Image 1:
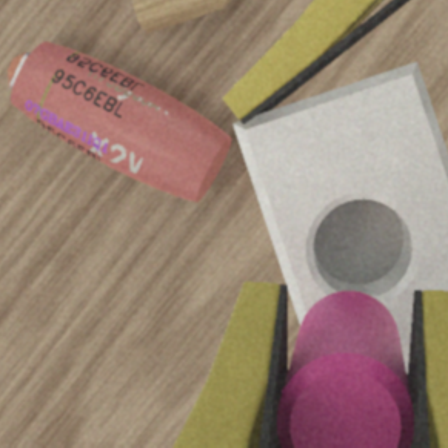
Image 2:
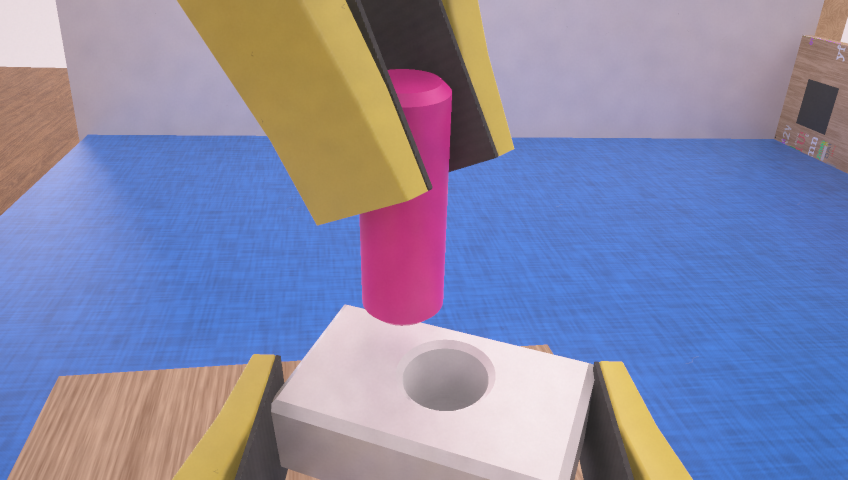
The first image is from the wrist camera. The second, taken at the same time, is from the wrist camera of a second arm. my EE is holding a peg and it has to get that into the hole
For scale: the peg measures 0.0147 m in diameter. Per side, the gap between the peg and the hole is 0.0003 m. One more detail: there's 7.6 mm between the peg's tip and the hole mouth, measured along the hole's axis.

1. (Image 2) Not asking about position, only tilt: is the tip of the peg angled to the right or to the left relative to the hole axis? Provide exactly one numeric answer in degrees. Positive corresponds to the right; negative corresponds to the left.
-2
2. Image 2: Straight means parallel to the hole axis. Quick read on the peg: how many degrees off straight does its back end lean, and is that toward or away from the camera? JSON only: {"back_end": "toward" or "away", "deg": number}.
{"back_end": "away", "deg": 2}
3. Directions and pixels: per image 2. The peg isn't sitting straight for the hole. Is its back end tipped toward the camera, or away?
Away
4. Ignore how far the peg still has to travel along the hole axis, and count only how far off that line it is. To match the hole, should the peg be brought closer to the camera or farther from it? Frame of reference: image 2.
Closer
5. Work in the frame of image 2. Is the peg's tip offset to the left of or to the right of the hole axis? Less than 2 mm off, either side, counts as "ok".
left
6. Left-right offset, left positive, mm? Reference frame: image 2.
7 mm
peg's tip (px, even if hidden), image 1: [348, 339]
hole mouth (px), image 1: [363, 249]
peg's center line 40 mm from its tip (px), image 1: [345, 420]
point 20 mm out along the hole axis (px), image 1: [372, 269]
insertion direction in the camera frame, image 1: [-0.03, 0.03, 1.00]
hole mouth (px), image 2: [445, 373]
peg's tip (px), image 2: [402, 305]
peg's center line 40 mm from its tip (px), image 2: [403, 94]
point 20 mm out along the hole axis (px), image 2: [445, 283]
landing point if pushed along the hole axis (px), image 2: [404, 337]
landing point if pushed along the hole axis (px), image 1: [346, 328]
